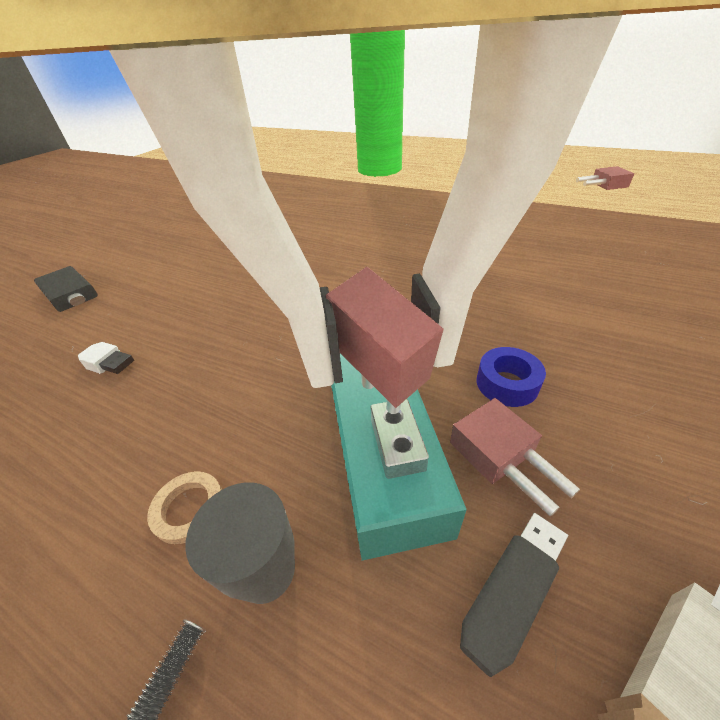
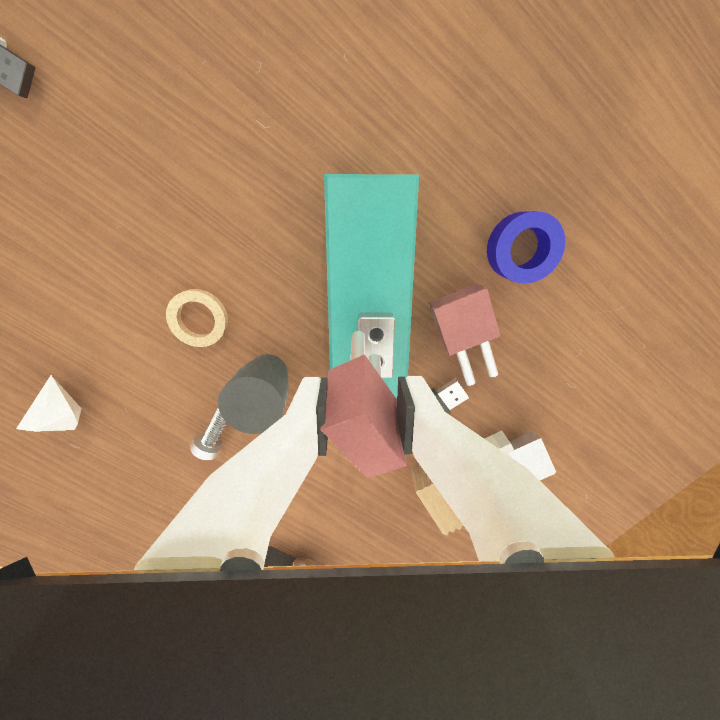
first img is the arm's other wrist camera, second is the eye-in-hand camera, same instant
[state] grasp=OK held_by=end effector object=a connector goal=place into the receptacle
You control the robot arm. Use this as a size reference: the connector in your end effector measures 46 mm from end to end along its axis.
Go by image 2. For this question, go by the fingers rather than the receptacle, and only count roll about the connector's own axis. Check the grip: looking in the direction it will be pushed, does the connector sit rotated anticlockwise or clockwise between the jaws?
It sits rotated anticlockwise between the jaws.

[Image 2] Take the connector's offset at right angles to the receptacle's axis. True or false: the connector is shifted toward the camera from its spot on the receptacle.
True

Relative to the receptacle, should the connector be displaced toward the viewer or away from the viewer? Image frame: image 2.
Away from the viewer

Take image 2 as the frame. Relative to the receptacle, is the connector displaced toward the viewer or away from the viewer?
Toward the viewer

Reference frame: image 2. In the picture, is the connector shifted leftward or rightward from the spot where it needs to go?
It's shifted leftward.

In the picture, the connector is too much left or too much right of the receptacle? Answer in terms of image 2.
Too much left

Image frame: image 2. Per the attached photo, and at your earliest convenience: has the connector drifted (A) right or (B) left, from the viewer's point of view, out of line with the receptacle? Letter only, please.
B

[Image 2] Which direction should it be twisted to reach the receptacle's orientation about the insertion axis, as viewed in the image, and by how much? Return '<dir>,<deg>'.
clockwise,30

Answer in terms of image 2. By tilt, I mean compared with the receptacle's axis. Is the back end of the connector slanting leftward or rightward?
It slants leftward.

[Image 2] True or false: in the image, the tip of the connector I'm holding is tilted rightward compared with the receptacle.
True

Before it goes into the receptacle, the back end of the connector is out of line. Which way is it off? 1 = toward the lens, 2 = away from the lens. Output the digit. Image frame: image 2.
2

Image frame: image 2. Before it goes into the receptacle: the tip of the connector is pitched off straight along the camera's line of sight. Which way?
Toward the lens

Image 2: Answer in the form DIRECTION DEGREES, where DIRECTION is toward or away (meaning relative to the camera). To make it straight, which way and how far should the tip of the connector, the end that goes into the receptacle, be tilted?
away 17
